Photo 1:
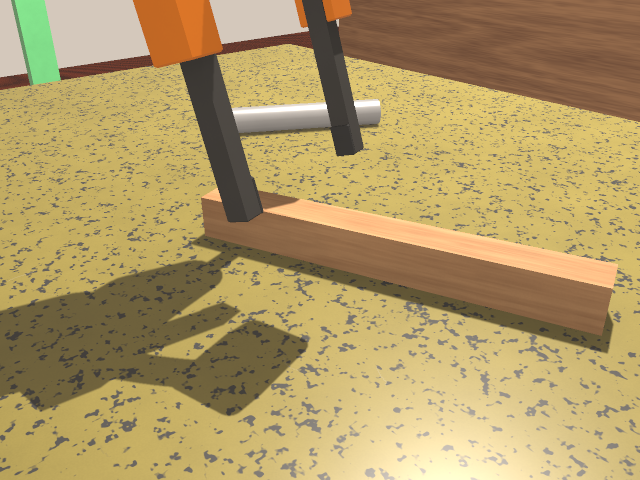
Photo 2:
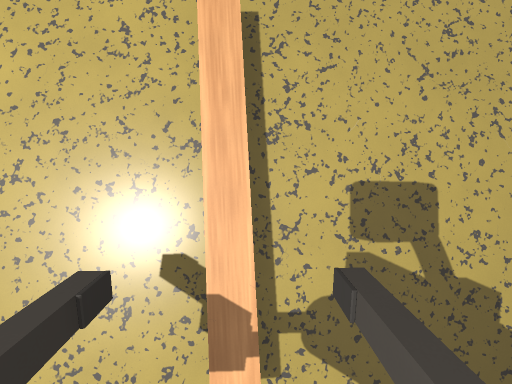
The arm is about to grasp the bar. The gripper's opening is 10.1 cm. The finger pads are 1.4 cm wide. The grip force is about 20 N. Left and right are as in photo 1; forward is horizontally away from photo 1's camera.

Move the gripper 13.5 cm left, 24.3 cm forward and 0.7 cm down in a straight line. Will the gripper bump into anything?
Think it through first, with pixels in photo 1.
Path of the gripper's tip: (304, 181) to (167, 92)
Height above the table: 4.5 cm to 3.8 cm
Nothing is in the way.
Answer: No.
